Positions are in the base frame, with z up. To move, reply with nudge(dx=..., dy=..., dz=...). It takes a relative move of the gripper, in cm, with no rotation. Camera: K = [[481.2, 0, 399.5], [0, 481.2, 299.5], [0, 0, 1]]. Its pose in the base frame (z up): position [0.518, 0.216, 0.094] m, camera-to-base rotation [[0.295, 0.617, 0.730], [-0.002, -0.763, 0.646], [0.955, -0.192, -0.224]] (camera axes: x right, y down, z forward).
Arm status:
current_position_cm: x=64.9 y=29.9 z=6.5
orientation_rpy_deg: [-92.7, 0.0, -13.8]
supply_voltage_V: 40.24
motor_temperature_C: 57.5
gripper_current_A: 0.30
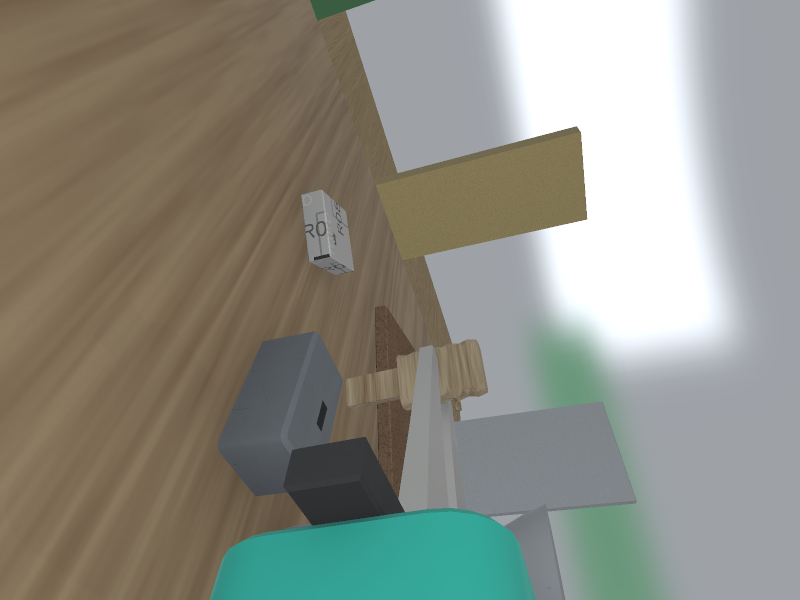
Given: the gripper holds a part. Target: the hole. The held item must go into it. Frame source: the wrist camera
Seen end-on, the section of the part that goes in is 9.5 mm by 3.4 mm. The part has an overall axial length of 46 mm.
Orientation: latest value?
[-92.7, 0.0, -13.8]

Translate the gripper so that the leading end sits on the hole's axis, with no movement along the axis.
nudge(dx=0.6, dy=-0.3, dz=0.0)
